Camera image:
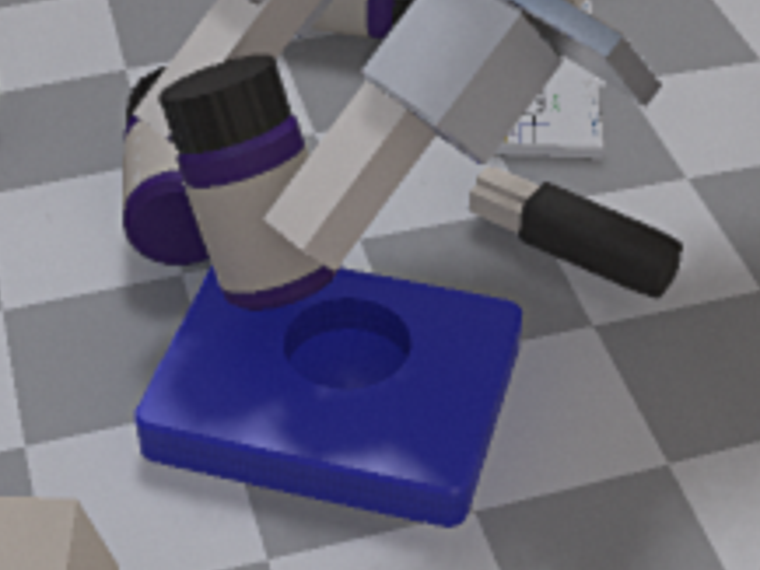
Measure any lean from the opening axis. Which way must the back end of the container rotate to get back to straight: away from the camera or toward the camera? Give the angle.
Toward the camera, 22°
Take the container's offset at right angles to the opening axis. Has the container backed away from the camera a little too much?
Yes
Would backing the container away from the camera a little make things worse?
Yes
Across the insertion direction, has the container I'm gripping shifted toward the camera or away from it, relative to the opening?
It has shifted away from the camera.
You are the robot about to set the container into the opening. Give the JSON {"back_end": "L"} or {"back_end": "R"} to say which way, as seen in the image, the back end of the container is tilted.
{"back_end": "L"}
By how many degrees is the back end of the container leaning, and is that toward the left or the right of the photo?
15°, toward the left.
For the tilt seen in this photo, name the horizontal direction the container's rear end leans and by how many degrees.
Left, 15°
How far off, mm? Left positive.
13 mm
